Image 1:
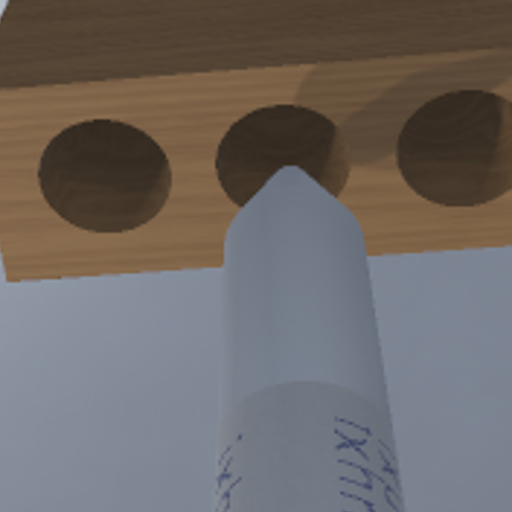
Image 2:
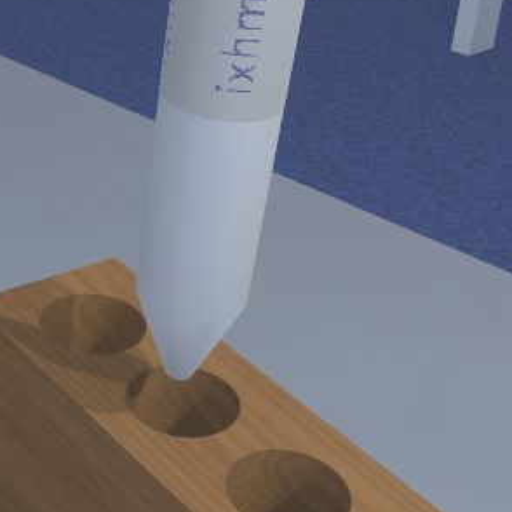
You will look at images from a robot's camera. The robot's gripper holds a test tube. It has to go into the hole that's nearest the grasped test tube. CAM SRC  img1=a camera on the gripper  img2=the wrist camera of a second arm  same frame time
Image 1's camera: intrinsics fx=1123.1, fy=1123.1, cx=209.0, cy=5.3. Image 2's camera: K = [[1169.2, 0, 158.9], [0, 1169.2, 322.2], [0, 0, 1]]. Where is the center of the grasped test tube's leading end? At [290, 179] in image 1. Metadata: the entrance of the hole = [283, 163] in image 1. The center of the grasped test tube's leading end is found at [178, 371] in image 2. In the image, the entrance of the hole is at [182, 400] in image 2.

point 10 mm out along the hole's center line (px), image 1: [285, 194]
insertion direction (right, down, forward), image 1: [0.02, -0.41, 0.91]
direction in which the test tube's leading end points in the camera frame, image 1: [0.04, -0.41, 0.91]
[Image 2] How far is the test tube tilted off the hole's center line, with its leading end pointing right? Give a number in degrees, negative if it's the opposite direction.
-0.6
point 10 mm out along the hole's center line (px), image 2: [188, 362]
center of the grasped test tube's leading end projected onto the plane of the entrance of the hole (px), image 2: [174, 399]
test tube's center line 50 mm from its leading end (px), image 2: [212, 157]
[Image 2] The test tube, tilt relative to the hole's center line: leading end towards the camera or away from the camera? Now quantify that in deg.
away, 0.6°
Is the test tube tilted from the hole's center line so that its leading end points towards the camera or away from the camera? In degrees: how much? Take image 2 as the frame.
away, 0.6°
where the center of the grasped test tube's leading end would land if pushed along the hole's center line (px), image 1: [288, 157]
